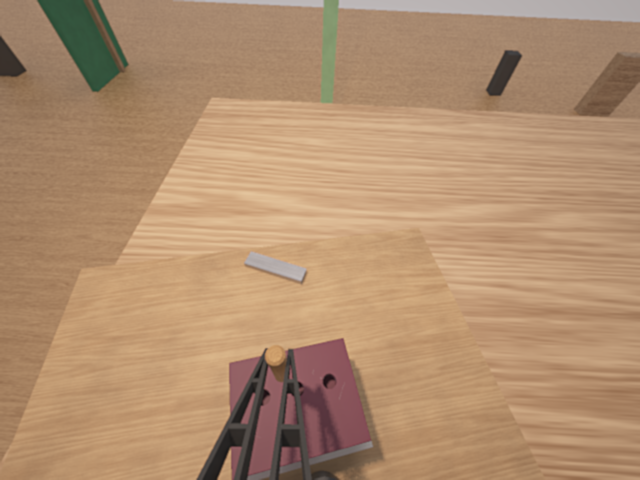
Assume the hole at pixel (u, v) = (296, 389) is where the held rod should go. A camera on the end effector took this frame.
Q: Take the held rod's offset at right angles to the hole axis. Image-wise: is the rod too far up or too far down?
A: Too far up
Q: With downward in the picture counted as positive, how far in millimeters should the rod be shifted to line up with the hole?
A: +2.9 mm
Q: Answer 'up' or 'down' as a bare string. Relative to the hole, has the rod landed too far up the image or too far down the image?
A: up
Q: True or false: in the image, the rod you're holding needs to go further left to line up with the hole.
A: False
